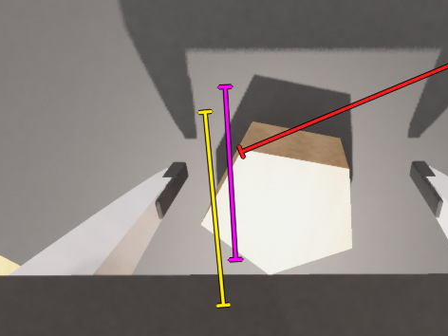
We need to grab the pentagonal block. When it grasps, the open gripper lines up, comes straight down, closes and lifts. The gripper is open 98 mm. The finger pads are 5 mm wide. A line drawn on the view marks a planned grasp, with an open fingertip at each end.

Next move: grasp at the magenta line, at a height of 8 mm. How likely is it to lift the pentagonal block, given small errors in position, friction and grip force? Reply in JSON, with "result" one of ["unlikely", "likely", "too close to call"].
{"result": "unlikely"}
